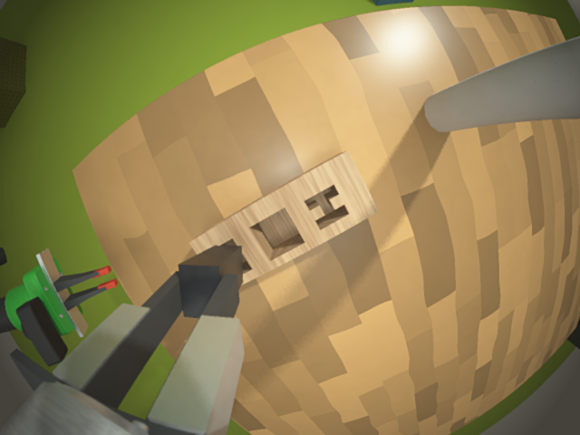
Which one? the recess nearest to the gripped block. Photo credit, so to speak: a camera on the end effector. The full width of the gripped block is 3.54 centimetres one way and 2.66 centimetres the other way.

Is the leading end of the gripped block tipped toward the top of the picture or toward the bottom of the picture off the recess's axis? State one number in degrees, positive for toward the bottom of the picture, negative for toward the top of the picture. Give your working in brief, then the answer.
Leading end at (228, 263)
50 mm back along its center line: (214, 278)
If it were straight, that would be at (213, 288)
The difference has a component of 10.2 px toward the top of the picture
At about 1.17 px/mm, that's 10.2 / 1.17 = 8.7 mm
Its back end leans asin(8.7 / 50) = 10° that way, so its leading end points toward the bottom of the picture
=> 10

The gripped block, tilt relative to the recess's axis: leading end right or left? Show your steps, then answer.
Leading end at (228, 263)
50 mm back along its center line: (214, 278)
If it were straight, that would be at (213, 288)
The difference has a component of 2.3 px right
At about 1.24 px/mm, that's 2.3 / 1.24 = 1.9 mm
Its back end leans asin(1.9 / 50) = 2° that way, so its leading end points left
=> Left

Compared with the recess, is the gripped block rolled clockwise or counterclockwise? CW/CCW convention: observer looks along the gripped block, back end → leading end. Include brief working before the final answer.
Across its leading end, its midline runs from (228, 245) to (229, 281)
Matched to the recess, that would run from (219, 248) to (238, 279)
So it's rolled about 30° clockwise
=> Clockwise
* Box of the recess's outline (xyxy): [210, 238, 252, 280]
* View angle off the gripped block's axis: 18°
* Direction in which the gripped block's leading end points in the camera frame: [-0.03, -0.03, 1.00]
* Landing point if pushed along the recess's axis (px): (230, 261)
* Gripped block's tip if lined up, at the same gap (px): (229, 262)
